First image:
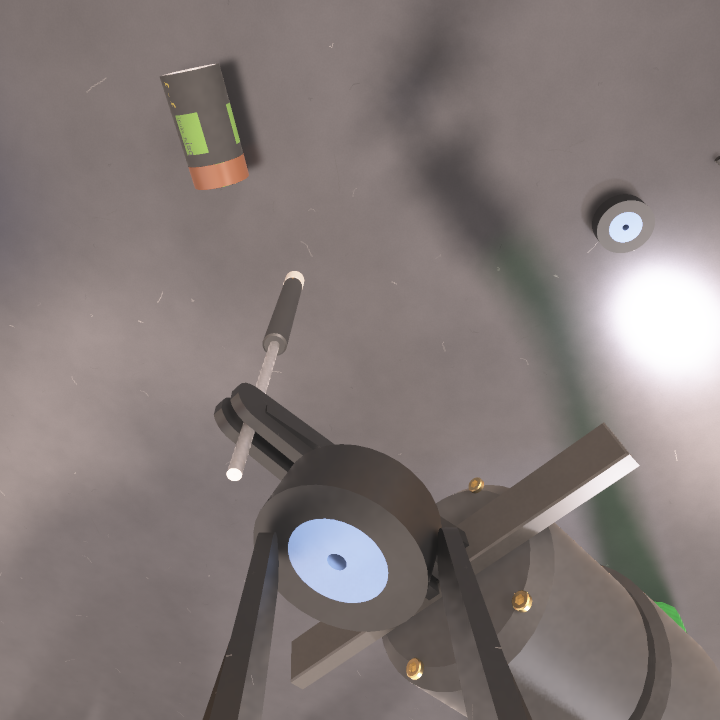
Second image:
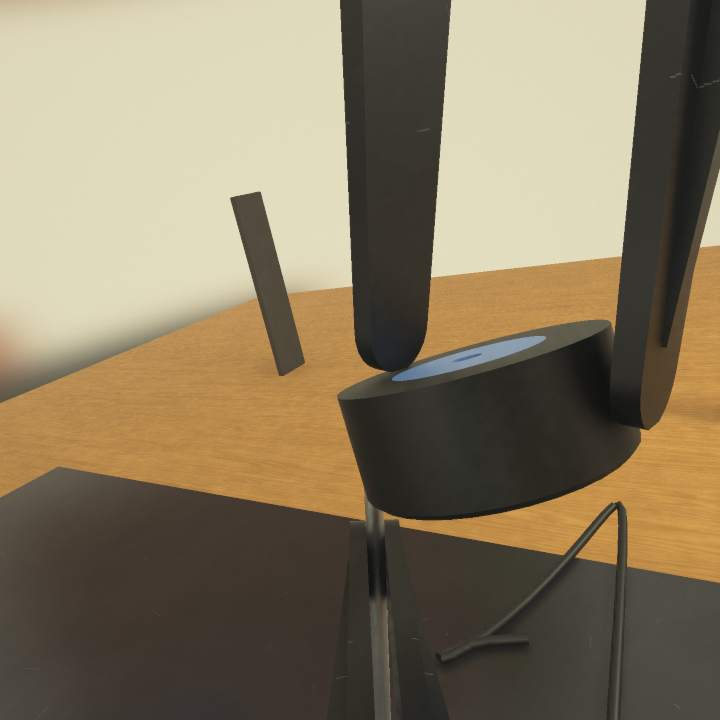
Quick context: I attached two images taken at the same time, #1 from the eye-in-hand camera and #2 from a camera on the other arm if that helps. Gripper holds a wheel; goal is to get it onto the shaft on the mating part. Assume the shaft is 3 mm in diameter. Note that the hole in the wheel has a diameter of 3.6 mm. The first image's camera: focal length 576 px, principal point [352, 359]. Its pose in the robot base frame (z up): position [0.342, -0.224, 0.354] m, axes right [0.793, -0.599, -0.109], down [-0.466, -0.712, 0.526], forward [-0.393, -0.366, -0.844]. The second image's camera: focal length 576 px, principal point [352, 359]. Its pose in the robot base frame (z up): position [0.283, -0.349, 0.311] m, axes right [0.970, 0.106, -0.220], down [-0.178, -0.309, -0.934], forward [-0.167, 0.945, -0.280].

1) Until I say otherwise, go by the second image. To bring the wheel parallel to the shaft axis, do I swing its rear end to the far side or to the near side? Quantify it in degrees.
near side, 10°
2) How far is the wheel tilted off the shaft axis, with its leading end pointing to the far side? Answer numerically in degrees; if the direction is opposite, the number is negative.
-10
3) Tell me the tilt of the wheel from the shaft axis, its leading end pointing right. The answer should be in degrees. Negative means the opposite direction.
15
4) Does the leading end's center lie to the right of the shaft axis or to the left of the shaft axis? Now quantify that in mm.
right, 17 mm
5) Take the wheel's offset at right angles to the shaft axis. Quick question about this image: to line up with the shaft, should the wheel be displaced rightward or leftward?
It should be displaced leftward.
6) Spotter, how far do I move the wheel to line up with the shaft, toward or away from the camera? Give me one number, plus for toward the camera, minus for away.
-19 mm
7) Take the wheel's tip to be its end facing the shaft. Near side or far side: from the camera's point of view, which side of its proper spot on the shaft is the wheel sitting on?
Near side
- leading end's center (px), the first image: [359, 513]
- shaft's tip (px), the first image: [234, 474]
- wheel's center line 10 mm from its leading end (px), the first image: [342, 549]
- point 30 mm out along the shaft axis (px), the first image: [197, 593]
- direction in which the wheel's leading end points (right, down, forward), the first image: [0.31, -0.40, 0.86]
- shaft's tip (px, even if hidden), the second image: [371, 441]
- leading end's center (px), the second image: [497, 465]
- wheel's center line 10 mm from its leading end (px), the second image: [474, 384]
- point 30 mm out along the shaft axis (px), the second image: [364, 245]
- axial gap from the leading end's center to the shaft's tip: 5 mm
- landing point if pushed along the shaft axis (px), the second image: [496, 505]
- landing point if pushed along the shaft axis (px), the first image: [359, 496]
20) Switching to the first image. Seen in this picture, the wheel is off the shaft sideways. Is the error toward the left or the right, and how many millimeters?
Toward the right, 25 mm
